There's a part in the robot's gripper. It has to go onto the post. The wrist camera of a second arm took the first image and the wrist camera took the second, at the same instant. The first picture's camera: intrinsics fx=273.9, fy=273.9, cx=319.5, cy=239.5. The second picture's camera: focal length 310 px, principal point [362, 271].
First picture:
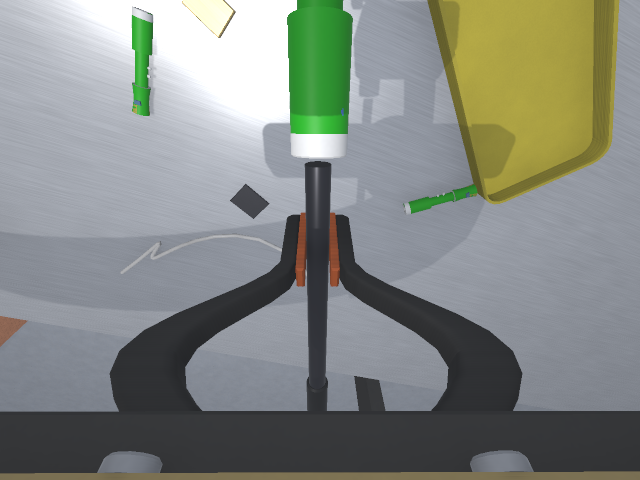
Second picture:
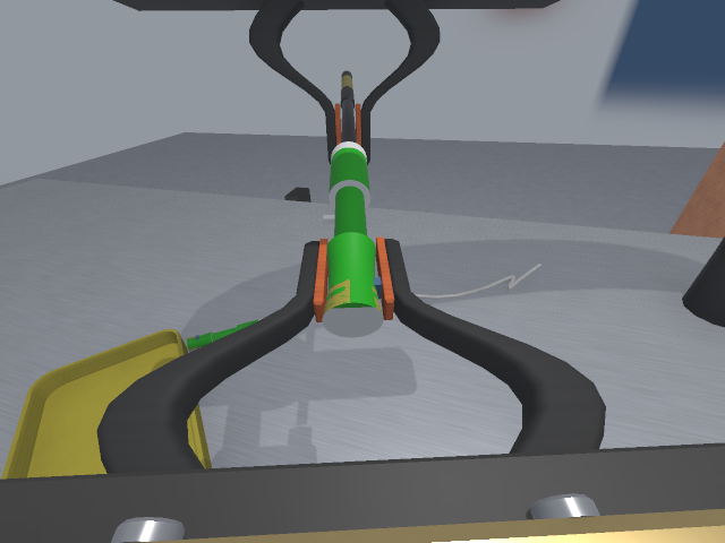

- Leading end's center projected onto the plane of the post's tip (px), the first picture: [319, 164]
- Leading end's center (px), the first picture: [319, 155]

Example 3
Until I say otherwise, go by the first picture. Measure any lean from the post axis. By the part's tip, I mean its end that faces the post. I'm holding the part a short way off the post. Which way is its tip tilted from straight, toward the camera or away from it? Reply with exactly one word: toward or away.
toward

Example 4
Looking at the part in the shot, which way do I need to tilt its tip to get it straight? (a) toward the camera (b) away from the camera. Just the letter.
b
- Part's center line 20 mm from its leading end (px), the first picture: [319, 36]
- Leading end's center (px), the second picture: [348, 158]
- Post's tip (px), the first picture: [318, 164]
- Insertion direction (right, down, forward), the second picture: [-0.04, -0.64, 0.76]
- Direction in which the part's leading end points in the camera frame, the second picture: [-0.04, -0.73, 0.68]

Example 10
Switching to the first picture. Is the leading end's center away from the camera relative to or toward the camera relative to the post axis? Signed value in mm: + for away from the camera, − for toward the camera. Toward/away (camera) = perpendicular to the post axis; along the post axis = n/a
0.1
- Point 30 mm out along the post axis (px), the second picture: [350, 199]
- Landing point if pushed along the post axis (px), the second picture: [348, 156]
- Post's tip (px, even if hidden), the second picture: [349, 156]
